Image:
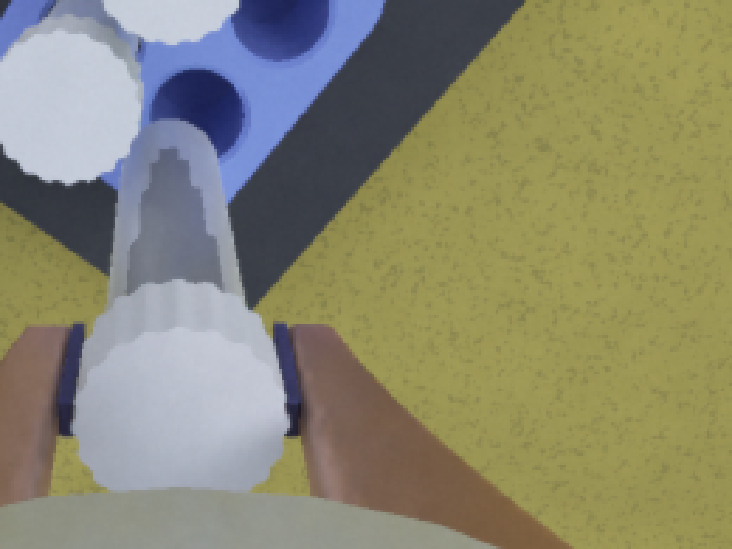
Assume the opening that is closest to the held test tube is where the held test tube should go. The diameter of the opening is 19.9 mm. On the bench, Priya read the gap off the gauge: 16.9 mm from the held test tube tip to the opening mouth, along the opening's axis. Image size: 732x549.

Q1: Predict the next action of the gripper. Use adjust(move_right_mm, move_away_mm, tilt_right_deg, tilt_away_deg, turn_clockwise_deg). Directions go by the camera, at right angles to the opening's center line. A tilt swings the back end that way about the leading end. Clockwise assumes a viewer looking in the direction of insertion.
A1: adjust(5.6, -4.9, -1, 2, 0)
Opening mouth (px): (197, 118)
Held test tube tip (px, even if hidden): (169, 166)
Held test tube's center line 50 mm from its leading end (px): (173, 254)
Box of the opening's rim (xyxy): [149, 70, 244, 164]
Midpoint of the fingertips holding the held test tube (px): (179, 338)
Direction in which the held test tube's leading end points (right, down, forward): [-0.01, -0.45, 0.89]
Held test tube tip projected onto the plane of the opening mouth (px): (170, 142)
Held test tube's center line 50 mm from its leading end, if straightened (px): (167, 263)
